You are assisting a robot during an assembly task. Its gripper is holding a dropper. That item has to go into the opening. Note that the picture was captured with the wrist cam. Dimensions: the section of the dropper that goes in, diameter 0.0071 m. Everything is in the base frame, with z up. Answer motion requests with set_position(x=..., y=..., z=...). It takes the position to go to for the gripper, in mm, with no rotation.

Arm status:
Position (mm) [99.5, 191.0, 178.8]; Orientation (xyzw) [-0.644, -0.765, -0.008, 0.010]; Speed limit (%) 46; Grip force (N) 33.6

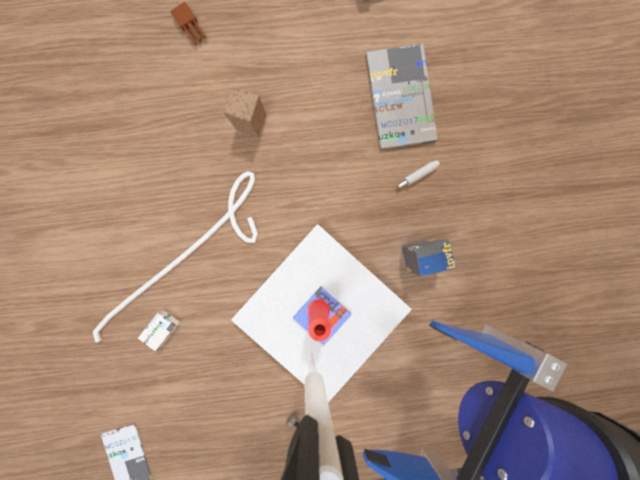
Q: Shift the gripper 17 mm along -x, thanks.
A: set_position(x=82.5, y=191.0, z=178.8)
